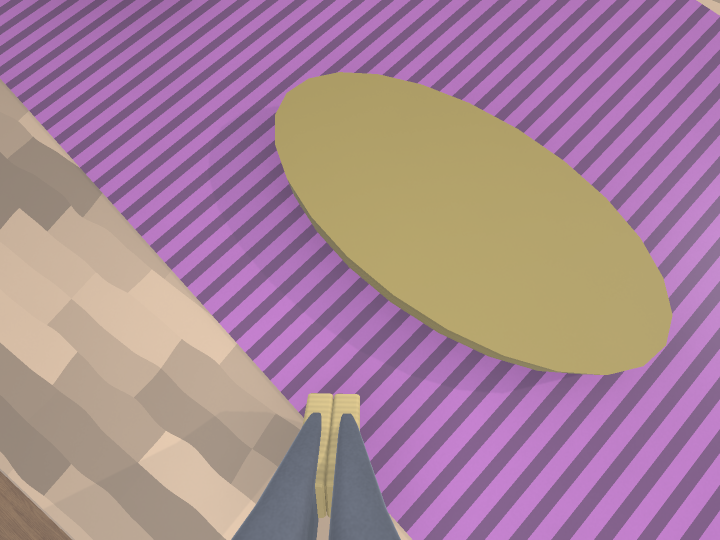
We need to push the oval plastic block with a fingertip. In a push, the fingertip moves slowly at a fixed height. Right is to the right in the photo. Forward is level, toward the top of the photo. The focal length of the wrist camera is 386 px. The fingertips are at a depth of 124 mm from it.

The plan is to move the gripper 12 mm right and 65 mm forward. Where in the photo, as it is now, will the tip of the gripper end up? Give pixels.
[371, 218]

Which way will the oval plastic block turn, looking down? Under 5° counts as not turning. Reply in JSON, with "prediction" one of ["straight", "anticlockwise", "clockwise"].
{"prediction": "clockwise"}

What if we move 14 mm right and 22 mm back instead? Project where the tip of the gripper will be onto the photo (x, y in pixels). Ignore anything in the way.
[380, 484]
